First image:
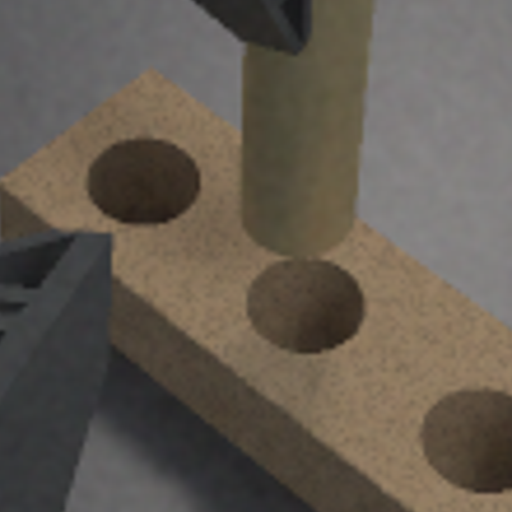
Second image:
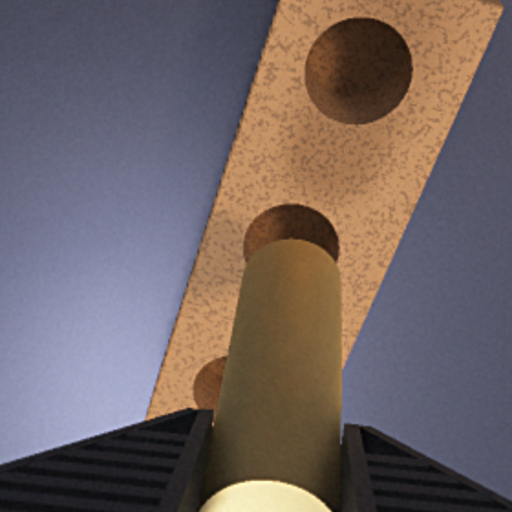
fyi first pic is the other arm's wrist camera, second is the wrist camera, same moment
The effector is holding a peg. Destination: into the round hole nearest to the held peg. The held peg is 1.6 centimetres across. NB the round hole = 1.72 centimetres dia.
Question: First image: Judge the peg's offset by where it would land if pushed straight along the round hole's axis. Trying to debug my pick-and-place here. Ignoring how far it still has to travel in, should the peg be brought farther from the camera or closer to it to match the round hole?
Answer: Closer
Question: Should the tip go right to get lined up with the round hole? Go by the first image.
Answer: yes
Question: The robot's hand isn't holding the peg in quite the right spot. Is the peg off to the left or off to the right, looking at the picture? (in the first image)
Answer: It's off to the left.
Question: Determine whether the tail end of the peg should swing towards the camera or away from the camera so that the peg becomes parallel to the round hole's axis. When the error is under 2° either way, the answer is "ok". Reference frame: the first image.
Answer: ok
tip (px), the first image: (297, 211)
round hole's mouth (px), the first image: (305, 304)
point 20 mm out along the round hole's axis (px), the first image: (311, 216)
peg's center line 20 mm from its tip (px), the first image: (302, 115)
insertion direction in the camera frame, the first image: [-0.01, 0.65, 0.76]
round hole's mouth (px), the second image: (290, 248)
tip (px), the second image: (291, 284)
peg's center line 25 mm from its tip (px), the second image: (283, 365)
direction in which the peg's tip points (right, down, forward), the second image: [0.14, -0.52, 0.84]
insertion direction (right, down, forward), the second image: [0.14, -0.52, 0.84]
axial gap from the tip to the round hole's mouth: 18.9 mm
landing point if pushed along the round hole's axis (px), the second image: (296, 236)
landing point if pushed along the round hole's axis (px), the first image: (292, 294)
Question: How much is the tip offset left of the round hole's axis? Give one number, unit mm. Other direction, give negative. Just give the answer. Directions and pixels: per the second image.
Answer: -0.7
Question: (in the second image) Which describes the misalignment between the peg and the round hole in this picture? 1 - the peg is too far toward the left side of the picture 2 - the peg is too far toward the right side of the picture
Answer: 2
